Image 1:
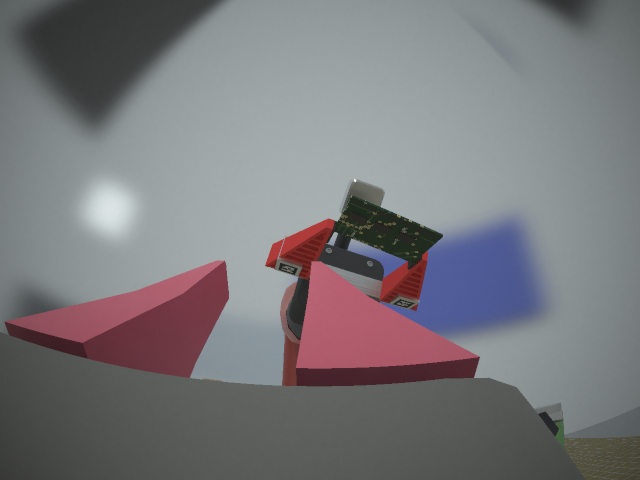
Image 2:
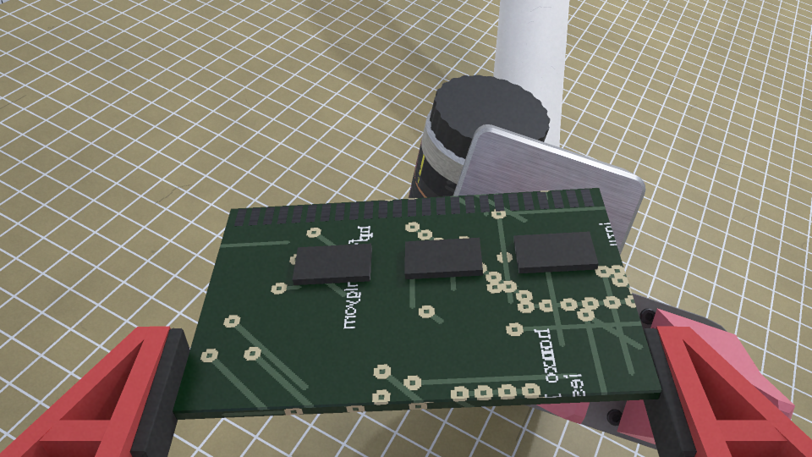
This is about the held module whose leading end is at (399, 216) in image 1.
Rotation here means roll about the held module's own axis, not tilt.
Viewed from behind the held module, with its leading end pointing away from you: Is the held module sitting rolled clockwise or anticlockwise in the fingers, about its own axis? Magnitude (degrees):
4.2° anticlockwise
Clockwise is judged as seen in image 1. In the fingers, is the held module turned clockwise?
Yes
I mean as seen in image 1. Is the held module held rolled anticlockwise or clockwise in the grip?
Clockwise
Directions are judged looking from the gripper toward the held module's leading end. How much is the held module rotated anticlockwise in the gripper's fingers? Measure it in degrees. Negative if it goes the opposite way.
4.2
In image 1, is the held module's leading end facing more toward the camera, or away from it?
Toward
